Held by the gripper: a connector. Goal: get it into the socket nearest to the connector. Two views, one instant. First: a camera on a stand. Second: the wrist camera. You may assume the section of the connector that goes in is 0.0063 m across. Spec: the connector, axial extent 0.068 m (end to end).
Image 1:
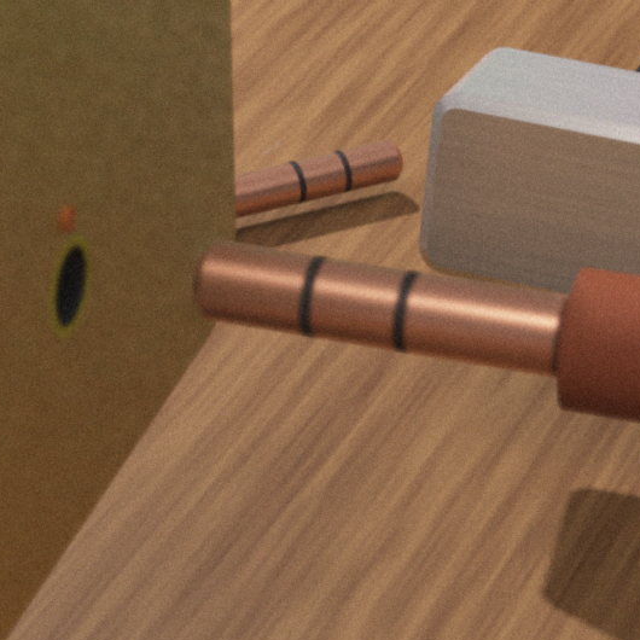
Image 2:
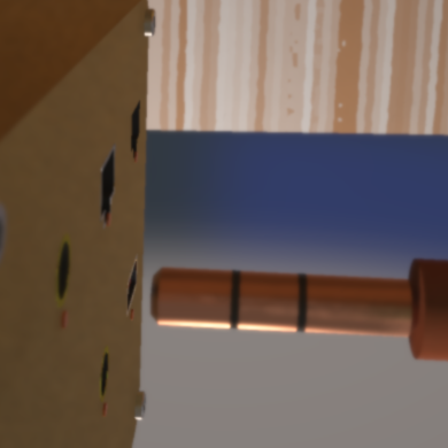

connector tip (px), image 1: [202, 278]
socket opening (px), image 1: [70, 286]
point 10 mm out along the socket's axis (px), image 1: [189, 305]
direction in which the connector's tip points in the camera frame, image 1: [-0.96, -0.16, 0.23]
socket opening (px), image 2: [63, 270]
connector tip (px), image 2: [152, 294]
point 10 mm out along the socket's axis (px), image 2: [149, 274]
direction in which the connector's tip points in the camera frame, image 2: [-1.00, -0.04, 0.03]
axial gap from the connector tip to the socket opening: 10.6 mm
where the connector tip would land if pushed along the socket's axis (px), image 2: [60, 290]
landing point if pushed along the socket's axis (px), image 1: [76, 257]
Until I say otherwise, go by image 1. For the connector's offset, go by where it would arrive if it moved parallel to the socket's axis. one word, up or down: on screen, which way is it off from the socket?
up
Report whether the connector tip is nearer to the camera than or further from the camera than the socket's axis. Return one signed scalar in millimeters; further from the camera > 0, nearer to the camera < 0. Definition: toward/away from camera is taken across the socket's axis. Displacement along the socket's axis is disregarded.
+0.3
